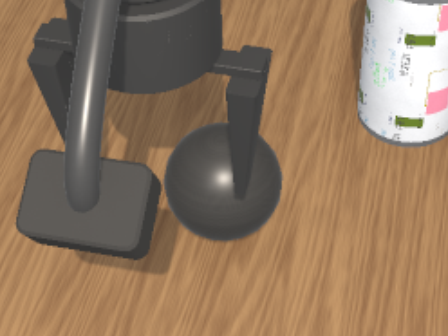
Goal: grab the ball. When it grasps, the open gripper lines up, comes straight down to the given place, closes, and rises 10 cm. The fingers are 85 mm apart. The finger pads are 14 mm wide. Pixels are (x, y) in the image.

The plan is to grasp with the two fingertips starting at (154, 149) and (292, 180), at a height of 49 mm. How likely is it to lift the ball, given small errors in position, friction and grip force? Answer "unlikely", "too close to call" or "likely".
too close to call
